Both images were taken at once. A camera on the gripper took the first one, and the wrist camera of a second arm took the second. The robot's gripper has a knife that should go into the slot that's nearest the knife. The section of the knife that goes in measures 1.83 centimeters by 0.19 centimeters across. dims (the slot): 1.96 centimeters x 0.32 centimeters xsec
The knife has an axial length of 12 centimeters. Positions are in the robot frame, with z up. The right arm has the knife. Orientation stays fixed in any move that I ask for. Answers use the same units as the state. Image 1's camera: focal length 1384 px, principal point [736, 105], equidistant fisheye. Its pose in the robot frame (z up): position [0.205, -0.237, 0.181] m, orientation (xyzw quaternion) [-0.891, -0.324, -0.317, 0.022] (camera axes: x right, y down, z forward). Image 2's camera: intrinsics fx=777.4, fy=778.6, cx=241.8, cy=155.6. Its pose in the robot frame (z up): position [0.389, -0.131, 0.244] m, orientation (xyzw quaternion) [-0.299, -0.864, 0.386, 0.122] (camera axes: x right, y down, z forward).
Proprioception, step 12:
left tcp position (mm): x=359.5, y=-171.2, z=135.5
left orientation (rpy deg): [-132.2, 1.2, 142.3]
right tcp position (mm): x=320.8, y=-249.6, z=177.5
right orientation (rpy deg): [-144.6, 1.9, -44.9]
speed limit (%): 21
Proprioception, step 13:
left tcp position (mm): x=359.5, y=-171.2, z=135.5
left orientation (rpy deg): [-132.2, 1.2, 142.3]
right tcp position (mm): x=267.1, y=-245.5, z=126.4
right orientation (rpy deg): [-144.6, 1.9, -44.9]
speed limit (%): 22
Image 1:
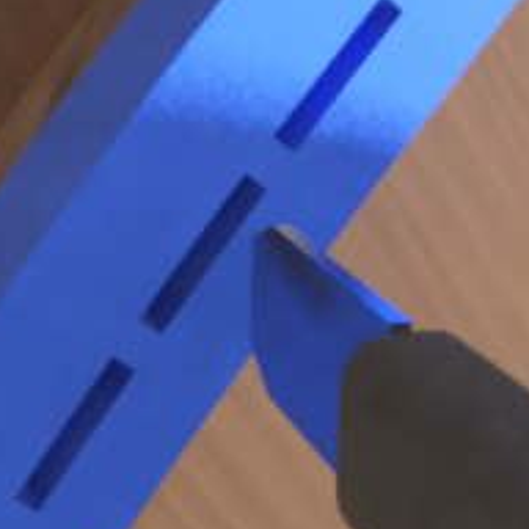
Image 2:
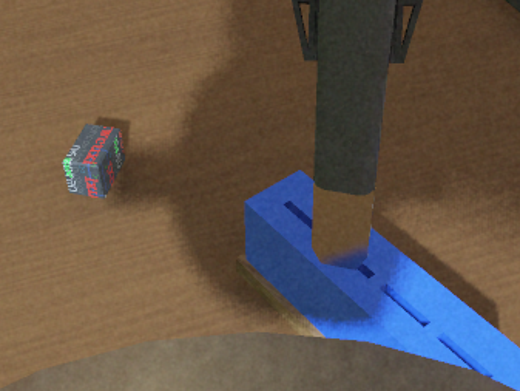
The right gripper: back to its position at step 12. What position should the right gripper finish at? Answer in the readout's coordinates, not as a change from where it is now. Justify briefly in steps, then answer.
Now at x=267.1, y=-245.5, z=126.4
Move by x=53.7, y=-4.1, z=51.1
x: 267.1 + 53.7 = 320.8
y: -245.5 - 4.1 = -249.6
z: 126.4 + 51.1 = 177.5
=> x=320.8, y=-249.6, z=177.5

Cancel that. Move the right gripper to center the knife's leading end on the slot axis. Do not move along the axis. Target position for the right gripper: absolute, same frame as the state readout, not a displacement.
x=260.6, y=-246.0, z=126.4

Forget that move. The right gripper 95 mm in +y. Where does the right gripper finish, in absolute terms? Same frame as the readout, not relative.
x=267.1, y=-150.5, z=126.4
